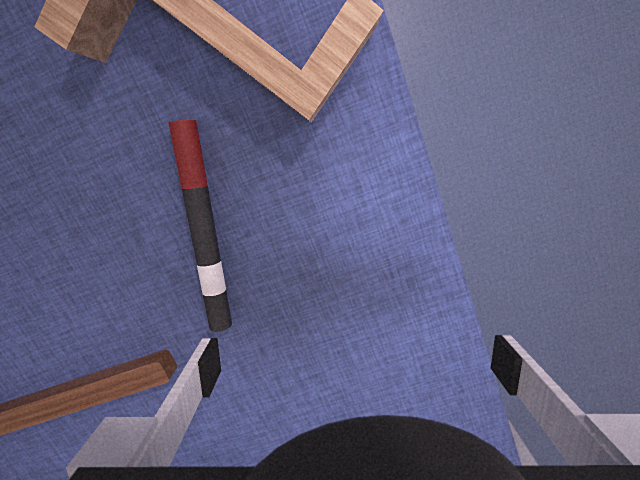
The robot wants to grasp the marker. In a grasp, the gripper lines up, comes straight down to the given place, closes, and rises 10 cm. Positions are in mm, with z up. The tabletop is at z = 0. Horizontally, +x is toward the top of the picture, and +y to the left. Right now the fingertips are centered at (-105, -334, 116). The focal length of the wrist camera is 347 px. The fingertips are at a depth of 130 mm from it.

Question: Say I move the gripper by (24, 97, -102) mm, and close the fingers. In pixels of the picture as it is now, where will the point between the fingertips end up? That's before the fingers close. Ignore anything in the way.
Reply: (191, 224)

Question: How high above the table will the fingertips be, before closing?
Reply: 14 mm

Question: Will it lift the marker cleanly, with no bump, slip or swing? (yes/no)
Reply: no
